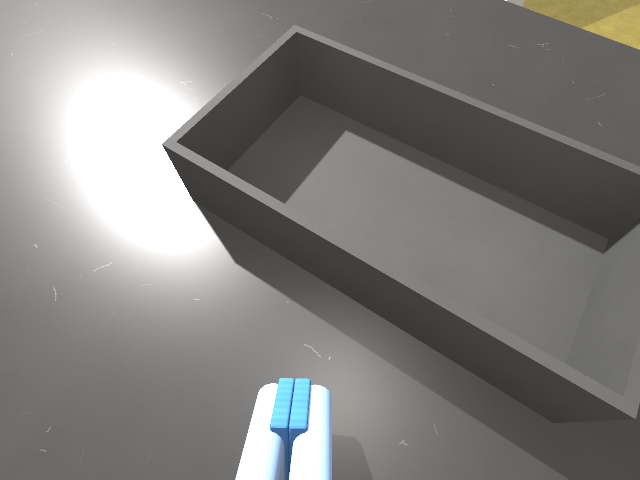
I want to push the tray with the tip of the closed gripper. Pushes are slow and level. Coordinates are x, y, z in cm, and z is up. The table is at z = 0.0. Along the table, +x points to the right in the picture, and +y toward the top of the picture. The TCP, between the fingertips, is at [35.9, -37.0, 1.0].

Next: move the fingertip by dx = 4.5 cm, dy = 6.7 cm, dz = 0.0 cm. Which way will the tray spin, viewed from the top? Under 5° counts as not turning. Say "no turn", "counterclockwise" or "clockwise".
counterclockwise
